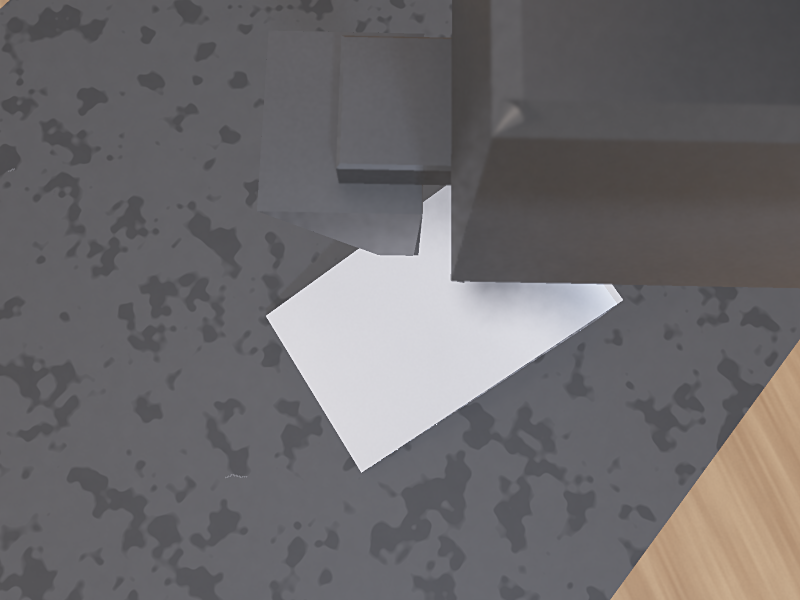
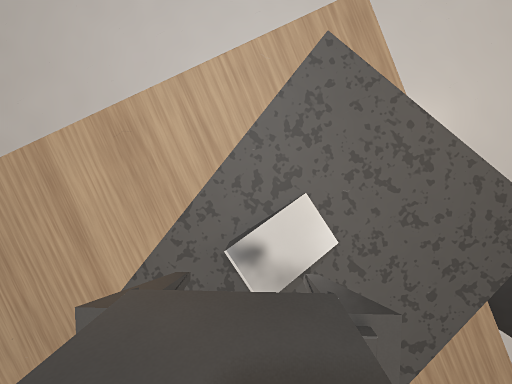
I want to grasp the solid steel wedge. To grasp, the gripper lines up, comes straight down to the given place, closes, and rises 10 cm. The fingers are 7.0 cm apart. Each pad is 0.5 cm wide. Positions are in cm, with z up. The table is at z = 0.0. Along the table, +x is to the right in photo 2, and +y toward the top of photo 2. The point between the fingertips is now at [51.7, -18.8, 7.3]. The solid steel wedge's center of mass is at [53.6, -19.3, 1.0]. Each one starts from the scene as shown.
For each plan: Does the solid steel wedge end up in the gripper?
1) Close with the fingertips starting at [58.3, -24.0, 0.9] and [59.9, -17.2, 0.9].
No.
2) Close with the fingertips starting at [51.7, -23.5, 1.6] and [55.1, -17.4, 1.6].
No.
